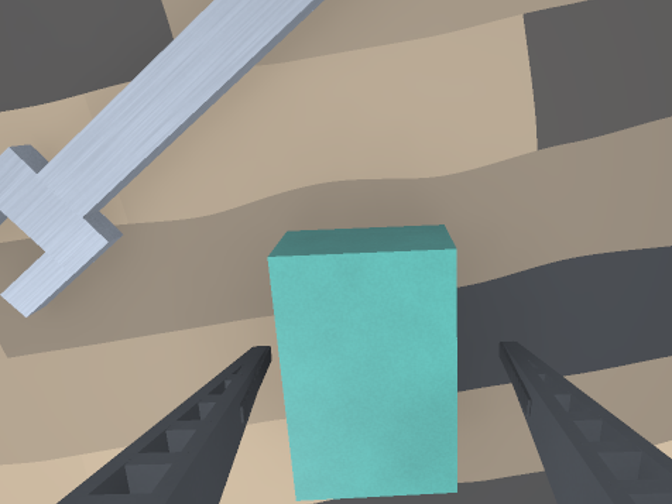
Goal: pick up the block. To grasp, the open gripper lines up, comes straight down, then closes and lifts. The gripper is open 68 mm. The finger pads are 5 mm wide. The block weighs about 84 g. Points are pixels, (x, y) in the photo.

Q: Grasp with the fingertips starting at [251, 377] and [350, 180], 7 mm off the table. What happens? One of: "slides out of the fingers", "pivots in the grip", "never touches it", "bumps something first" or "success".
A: slides out of the fingers
